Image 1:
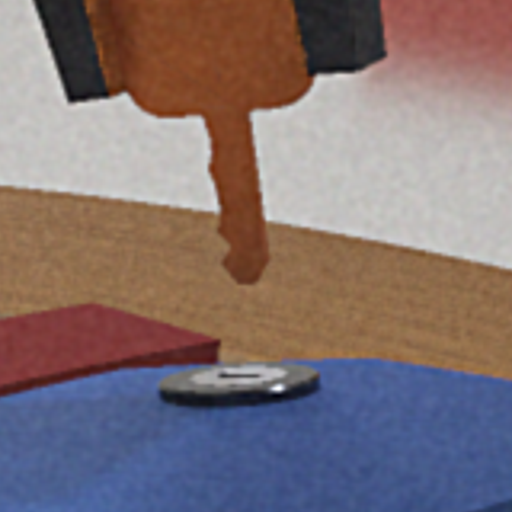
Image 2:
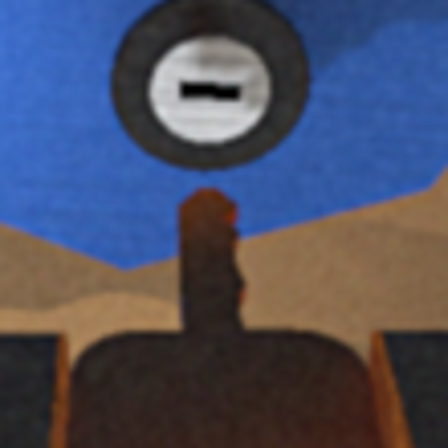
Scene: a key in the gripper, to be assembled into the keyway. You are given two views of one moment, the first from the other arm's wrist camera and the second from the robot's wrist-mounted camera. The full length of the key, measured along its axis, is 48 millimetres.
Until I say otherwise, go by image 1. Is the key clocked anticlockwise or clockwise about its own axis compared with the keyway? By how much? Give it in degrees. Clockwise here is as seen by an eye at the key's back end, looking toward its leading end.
anticlockwise, 4°

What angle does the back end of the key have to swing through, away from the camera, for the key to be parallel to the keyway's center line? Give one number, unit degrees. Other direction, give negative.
2

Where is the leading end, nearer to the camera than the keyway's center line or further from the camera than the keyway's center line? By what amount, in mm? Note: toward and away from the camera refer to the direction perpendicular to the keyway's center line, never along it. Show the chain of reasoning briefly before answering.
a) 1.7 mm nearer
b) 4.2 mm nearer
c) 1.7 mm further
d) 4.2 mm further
Image 1: leading end at (247, 283), keyway at (238, 375)
Image 2: leading end at (207, 195), keyway at (210, 91)
Let g be the gap along the axis, d the offset away from image 1's camera, and s the offset to the right in image 1
s ≈ 2.4 mm
In image 1 it looks 11.9 mm out along the axis: 0.98 g + 0.18 d = 11.9
In image 2 it looks 10.1 mm out along the axis: 0.53 g + 0.8 d + 0.29 s = 10.1
Solving: g = 11.4 mm, d = 4.2 mm
Answer: d

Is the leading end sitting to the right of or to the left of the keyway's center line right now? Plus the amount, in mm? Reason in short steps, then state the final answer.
Leading end at (247, 283), keyway at (238, 375)
Gap along the axis ≈ 11.4 mm
Pushed straight in, it lands at (256, 369)
Its miss has a component of 18.5 px to the right
Scale that way ≈ 7.77 px/mm
Offset = 18.5 / 7.77 = 2.4 mm
Answer: right, 2.4 mm
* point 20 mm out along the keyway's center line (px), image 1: (222, 221)
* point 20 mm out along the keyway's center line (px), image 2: (216, 209)
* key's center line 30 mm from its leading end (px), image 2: (219, 400)
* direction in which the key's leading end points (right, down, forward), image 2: [0.01, -0.71, 0.70]
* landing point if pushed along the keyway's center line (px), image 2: (204, 131)

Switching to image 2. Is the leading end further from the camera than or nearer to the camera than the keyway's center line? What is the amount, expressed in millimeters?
further, 4.8 mm

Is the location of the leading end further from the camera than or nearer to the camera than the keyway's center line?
further
